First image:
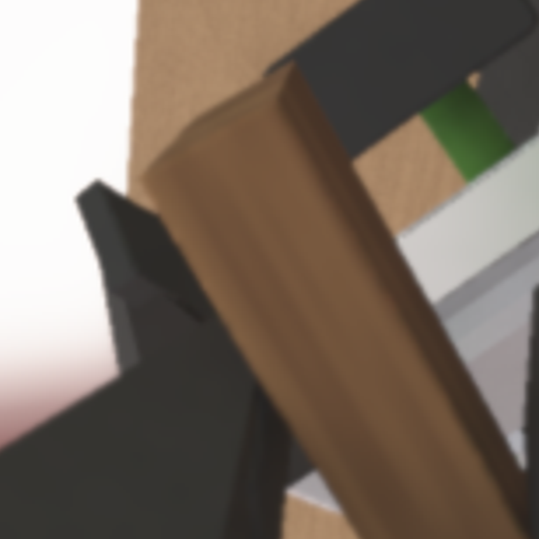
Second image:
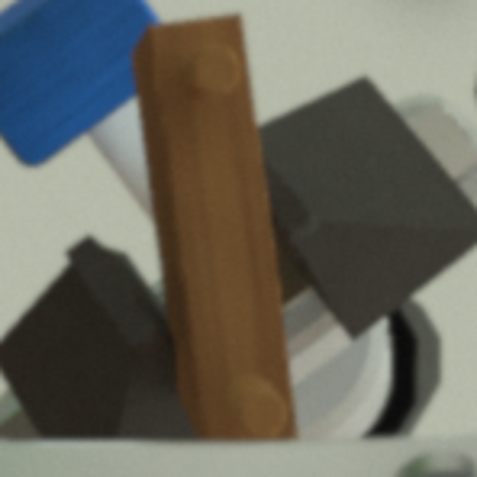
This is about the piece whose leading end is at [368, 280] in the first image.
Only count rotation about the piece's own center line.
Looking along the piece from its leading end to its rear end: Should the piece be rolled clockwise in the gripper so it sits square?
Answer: No
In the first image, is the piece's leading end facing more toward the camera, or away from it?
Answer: Away
